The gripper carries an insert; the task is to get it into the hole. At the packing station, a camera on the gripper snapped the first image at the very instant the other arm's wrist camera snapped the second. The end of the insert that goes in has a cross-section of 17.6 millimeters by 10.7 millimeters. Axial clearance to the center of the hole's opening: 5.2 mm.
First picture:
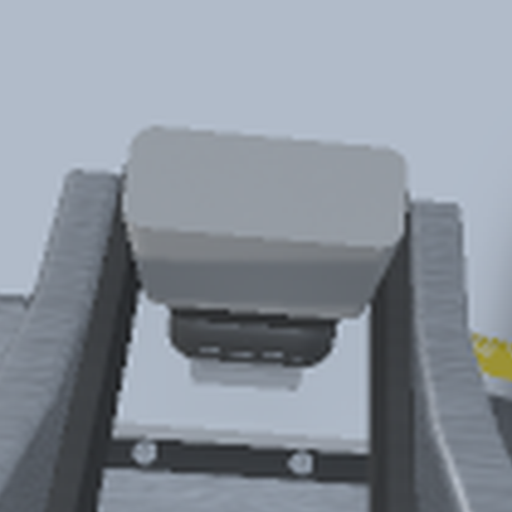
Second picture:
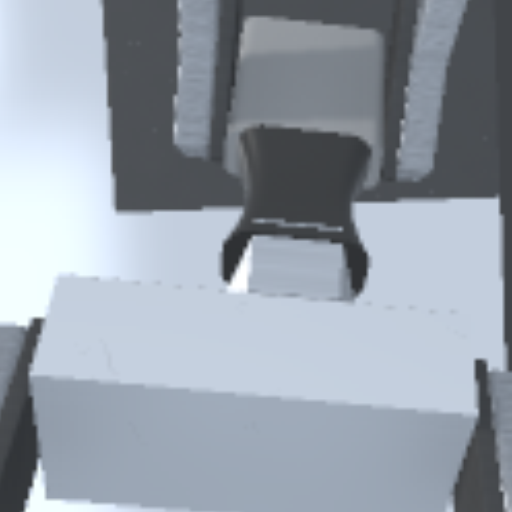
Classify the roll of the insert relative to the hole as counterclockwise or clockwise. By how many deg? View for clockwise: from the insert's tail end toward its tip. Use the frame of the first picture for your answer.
0 degrees
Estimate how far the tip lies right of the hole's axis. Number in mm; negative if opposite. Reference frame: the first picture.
0
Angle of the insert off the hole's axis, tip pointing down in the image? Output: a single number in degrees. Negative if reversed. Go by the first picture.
0
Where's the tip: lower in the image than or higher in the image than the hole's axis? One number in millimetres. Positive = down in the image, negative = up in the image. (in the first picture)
0
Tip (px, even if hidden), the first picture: (252, 330)
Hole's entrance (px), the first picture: (249, 337)
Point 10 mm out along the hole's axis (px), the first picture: (251, 322)
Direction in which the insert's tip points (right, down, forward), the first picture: [-0.13, 0.38, 0.91]
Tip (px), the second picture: (290, 322)
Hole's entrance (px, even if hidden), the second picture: (286, 353)
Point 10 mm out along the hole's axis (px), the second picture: (290, 295)
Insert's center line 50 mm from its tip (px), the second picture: (309, 87)
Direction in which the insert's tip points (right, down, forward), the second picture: [-0.02, 0.72, -0.69]
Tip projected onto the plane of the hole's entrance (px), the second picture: (287, 353)
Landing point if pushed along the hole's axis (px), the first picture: (251, 338)
